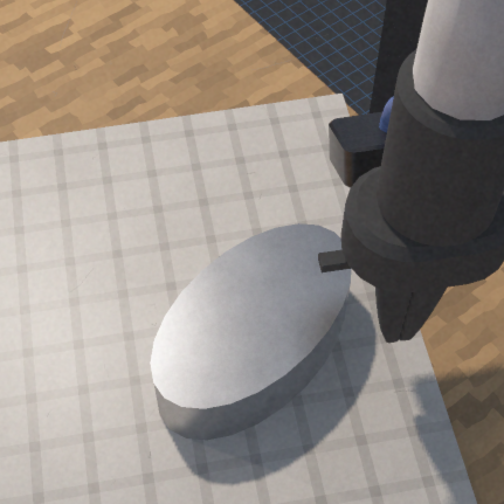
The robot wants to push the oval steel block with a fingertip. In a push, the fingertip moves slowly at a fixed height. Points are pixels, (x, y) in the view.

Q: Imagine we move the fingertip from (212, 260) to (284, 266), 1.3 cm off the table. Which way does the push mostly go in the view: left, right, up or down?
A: right

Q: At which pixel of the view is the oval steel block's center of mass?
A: (254, 328)

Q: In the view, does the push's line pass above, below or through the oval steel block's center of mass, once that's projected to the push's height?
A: Above it

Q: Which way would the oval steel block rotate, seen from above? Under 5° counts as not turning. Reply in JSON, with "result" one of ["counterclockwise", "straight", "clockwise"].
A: {"result": "clockwise"}
